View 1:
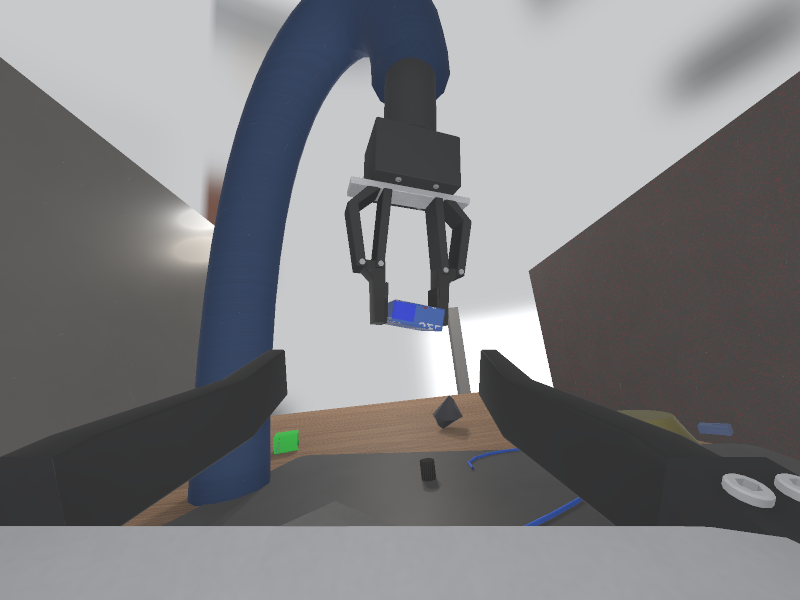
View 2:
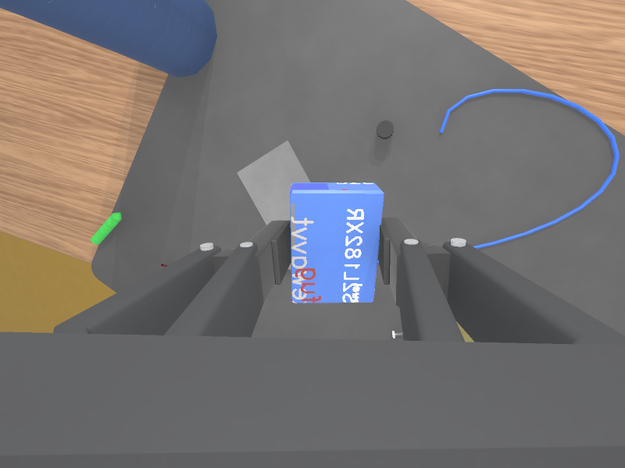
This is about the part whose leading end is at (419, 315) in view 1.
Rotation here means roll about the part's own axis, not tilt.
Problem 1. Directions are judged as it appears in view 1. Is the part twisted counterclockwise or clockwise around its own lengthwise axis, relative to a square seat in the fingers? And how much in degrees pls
8° clockwise
